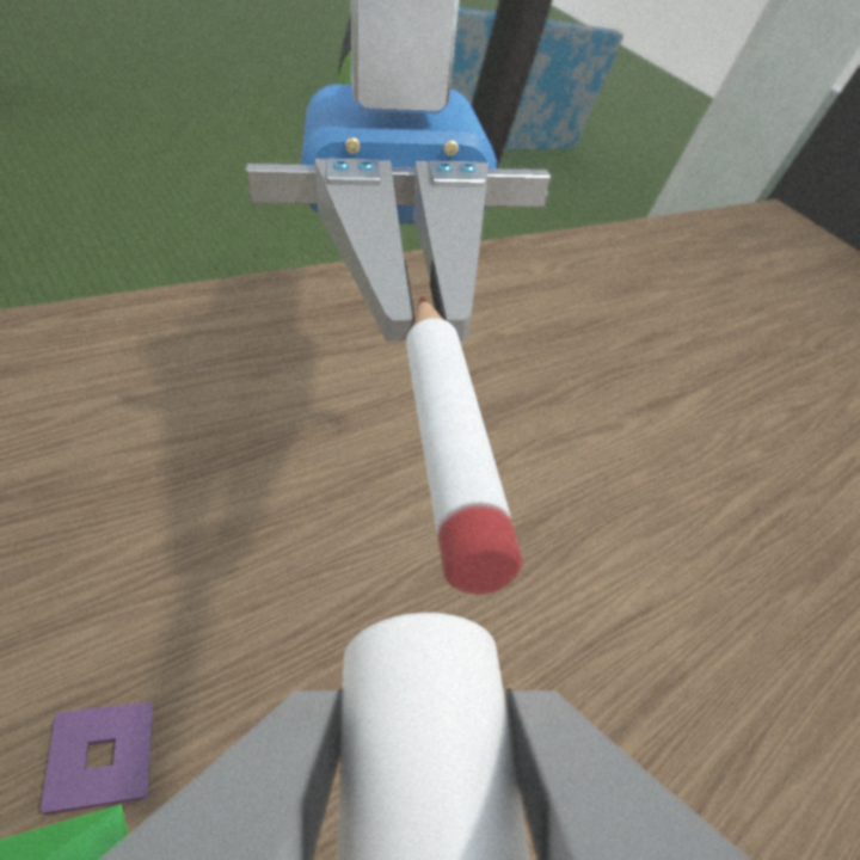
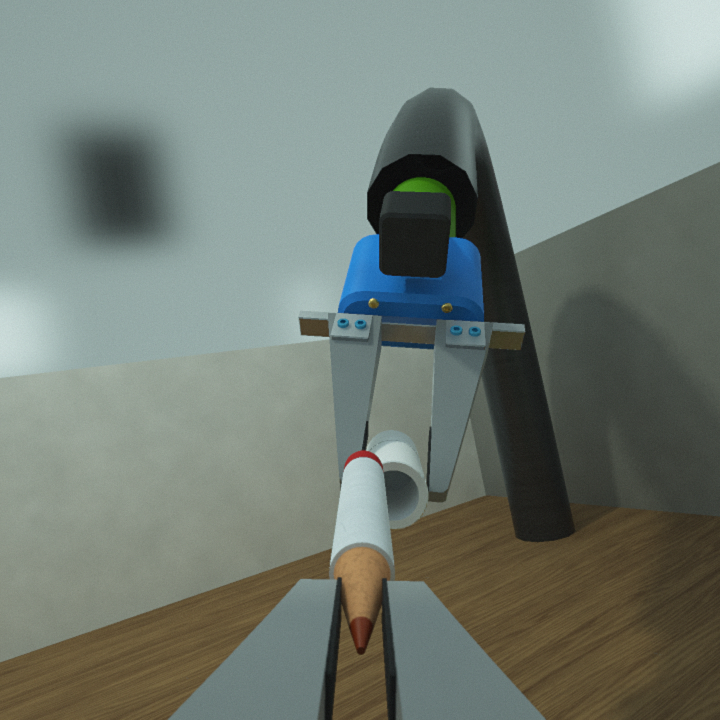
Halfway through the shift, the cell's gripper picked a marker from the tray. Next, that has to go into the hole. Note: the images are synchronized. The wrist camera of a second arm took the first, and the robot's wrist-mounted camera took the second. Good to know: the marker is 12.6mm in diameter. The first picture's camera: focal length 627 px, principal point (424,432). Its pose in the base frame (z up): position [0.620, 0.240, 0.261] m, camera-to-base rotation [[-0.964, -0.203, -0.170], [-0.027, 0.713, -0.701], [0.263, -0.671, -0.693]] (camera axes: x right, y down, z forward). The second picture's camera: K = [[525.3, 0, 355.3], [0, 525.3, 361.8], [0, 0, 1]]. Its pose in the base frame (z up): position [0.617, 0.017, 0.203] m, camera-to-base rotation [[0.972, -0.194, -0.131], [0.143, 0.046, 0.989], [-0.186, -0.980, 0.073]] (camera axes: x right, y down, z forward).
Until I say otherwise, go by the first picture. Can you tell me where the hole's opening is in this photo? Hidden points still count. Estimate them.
(420,654)

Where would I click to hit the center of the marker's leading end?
(484,573)

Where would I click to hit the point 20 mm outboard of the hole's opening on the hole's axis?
(413,552)

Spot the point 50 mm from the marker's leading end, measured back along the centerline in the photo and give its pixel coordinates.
(443,390)

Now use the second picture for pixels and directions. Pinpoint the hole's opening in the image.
(393,495)

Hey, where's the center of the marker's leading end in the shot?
(363,468)

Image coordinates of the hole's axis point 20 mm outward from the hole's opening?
(394,514)

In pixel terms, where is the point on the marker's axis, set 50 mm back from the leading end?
(362,530)

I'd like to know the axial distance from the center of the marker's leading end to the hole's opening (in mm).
7 mm

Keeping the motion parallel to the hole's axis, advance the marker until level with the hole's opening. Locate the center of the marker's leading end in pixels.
(364,463)

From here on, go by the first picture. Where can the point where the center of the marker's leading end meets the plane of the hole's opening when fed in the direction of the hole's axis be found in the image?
(491,614)

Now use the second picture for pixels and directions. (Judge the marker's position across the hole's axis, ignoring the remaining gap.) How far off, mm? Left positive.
10 mm

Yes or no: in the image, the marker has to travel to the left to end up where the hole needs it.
No

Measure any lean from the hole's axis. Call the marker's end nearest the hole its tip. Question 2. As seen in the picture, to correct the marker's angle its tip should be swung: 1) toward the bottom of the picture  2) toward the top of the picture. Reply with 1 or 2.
1

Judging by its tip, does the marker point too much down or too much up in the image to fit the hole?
up

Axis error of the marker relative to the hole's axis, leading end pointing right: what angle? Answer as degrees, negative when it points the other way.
-2.3

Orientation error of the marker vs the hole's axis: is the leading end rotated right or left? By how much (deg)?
Left, 2.3°

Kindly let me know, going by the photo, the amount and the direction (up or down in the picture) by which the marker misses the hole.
Up, 11 mm

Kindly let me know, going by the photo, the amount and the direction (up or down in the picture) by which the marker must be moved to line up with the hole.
Down, 11 mm
